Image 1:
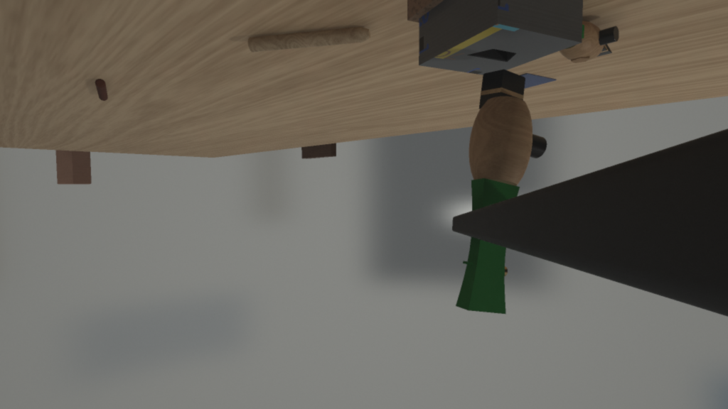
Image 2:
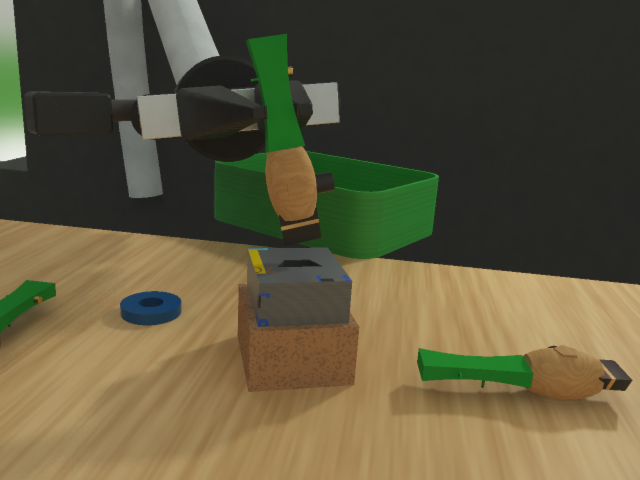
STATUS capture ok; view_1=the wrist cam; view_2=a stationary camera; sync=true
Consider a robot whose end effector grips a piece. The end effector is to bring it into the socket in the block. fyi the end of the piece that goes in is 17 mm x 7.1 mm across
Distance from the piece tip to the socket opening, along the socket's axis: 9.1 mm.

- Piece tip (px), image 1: (507,76)
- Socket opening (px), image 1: (496,54)
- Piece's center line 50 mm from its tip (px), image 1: (492,208)
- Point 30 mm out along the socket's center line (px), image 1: (494,134)
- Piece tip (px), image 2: (301,240)
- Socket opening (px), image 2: (298,263)
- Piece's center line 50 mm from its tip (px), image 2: (281,127)
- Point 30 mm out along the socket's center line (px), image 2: (301,196)
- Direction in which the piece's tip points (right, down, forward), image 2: [0.16, 0.95, 0.25]
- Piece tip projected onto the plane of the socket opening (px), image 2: (300,259)
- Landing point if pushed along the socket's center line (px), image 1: (508,51)

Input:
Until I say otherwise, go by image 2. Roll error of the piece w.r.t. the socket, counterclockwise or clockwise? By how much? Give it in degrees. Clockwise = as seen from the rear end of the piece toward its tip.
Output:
Counterclockwise, 4 deg

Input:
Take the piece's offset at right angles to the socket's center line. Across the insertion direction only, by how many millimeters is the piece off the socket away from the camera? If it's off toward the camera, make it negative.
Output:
+4.8 mm

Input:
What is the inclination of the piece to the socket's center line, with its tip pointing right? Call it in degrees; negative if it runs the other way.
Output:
12

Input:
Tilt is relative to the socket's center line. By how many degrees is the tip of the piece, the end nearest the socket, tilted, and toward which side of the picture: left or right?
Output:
12° to the right

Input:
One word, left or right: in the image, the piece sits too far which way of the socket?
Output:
right

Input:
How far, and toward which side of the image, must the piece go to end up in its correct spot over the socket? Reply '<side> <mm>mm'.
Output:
left 0.7mm

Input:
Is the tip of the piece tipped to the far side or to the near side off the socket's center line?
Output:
Near side

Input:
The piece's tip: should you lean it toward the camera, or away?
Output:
away

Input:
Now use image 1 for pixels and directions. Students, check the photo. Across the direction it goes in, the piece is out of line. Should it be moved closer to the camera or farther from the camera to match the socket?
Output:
Farther
